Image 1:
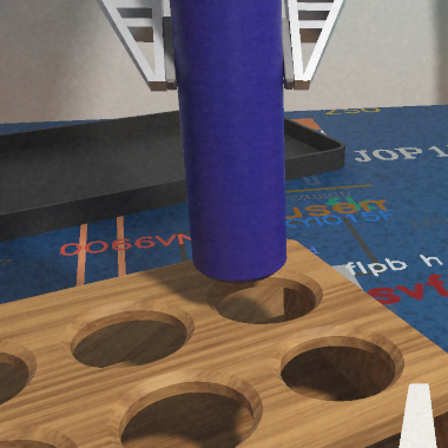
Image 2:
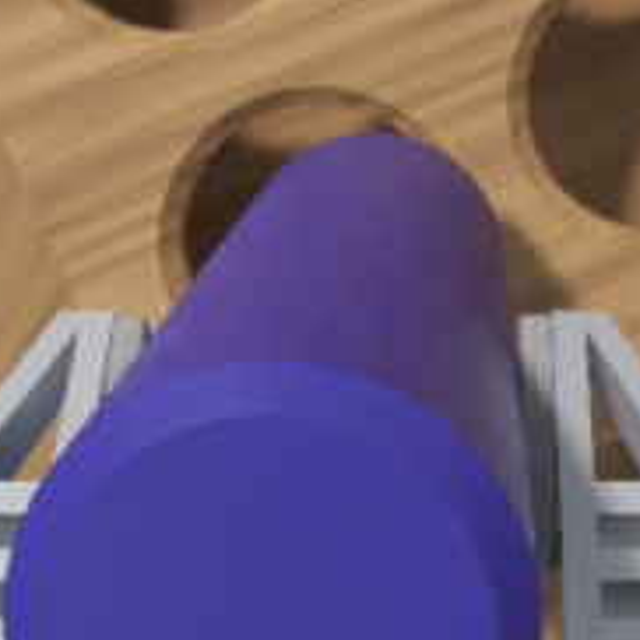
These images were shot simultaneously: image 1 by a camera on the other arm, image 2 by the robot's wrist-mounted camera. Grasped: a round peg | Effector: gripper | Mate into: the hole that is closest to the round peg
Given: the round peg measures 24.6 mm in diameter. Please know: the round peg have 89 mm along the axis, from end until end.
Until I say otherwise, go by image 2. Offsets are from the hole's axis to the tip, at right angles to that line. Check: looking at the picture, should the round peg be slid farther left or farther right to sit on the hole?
Farther left
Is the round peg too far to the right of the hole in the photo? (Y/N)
Y
